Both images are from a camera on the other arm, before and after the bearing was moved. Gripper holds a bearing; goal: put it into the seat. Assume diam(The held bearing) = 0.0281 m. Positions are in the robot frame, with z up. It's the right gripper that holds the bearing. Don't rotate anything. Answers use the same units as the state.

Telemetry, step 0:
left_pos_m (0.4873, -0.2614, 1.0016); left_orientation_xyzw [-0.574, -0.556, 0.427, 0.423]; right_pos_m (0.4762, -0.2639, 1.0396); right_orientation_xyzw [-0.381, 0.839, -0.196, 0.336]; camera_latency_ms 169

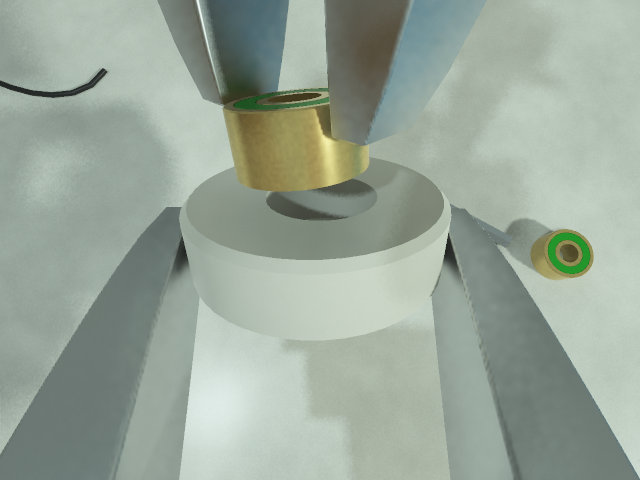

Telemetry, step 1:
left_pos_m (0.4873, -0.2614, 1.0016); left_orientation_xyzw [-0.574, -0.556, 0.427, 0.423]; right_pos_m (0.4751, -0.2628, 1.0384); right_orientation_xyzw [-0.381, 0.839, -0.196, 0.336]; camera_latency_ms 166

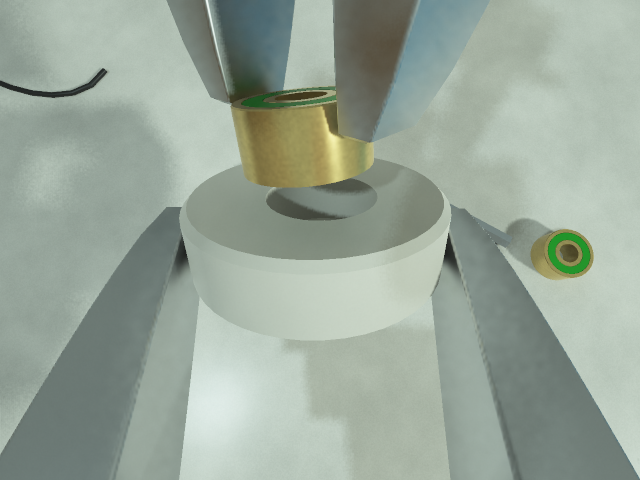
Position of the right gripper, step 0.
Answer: (0.4762, -0.2639, 1.0396)
